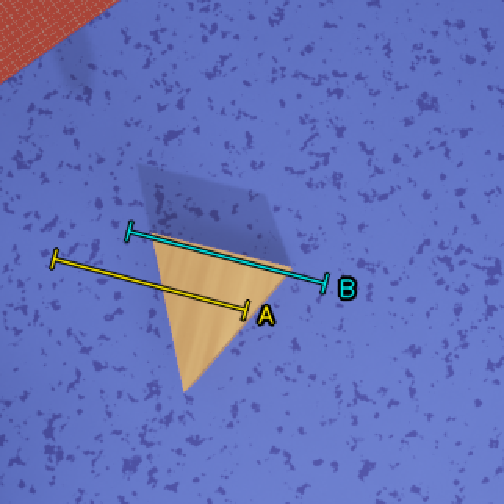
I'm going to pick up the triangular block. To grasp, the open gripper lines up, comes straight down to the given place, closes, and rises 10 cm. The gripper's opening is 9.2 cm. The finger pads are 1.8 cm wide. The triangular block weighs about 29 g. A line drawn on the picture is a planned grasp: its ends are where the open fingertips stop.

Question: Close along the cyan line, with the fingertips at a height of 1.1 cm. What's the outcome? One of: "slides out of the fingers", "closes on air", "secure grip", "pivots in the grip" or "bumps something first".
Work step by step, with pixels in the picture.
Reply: Open fingertips: (128, 231) and (324, 283)
Way in: clear.
The fingers overlap it by 1.4 cm from their tips.
Width at the pads: 6.1 cm
Once gripped, the pads press on it head-on.
Weight: about 29 g
Center of mass: (214, 296), 1.8 cm horizontally from the middle of where it's gripped
The pads can hold that.
Answer: secure grip
